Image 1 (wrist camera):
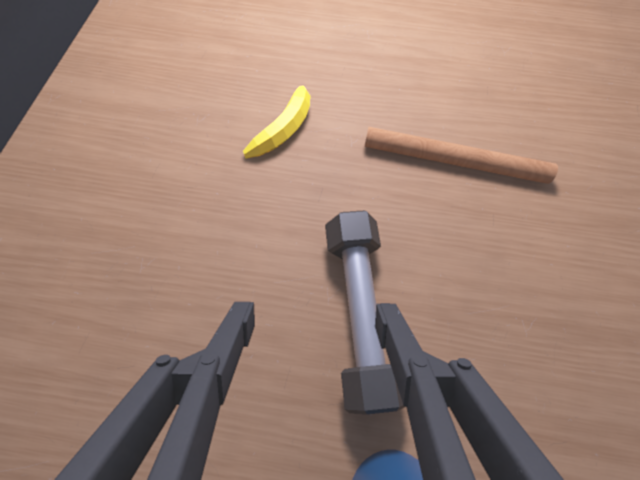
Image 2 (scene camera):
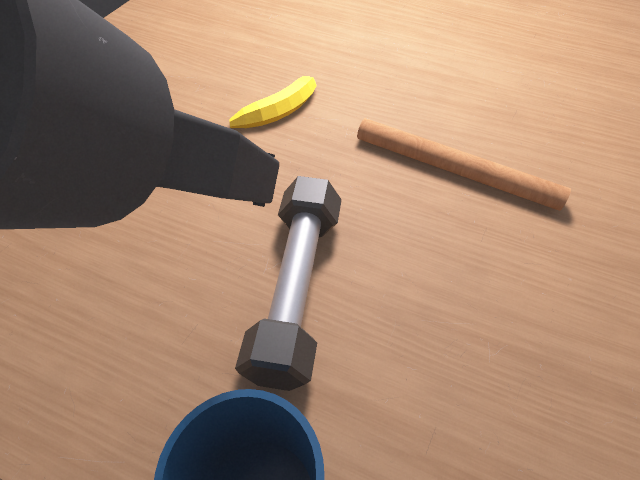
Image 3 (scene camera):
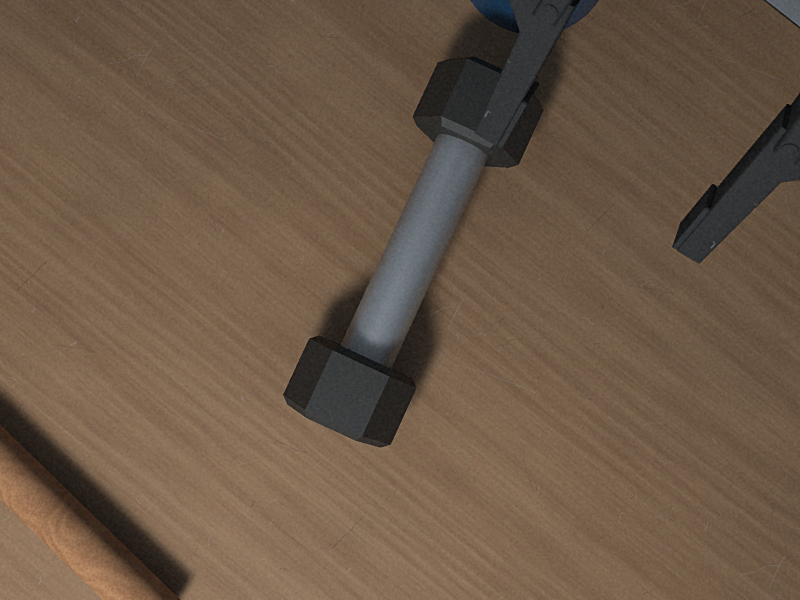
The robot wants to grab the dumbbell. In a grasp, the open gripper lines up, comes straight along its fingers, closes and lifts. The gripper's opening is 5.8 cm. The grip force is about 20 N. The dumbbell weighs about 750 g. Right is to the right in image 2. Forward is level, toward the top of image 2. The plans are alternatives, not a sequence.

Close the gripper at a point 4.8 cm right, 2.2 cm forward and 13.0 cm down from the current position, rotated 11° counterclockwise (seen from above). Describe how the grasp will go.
It's held firmly, and lifts cleanly.

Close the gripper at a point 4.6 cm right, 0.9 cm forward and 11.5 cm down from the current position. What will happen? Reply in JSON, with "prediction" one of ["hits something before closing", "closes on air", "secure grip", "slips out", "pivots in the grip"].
{"prediction": "slips out"}

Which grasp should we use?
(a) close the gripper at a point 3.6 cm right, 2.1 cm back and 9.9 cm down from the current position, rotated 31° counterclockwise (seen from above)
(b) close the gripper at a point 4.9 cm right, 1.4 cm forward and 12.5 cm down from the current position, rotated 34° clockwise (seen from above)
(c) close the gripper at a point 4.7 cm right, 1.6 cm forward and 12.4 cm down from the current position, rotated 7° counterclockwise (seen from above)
(c)
